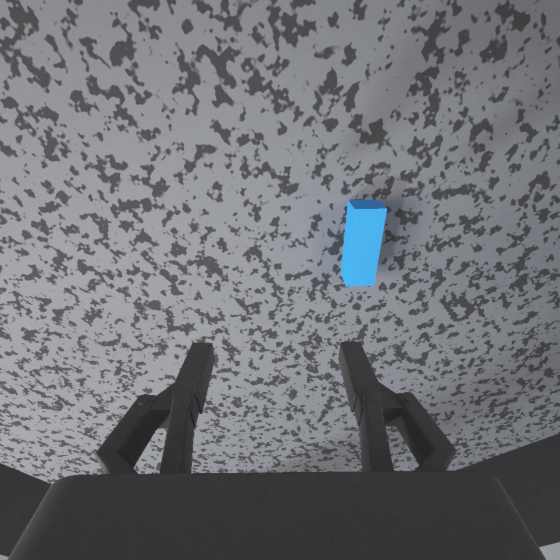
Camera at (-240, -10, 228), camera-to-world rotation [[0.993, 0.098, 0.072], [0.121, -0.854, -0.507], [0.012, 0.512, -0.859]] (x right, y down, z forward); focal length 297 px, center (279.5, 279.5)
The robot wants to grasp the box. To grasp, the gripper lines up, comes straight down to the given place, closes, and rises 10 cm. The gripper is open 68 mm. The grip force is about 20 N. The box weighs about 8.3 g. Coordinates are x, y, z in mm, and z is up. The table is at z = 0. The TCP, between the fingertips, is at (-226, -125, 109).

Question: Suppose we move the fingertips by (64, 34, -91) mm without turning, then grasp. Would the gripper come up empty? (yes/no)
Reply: no
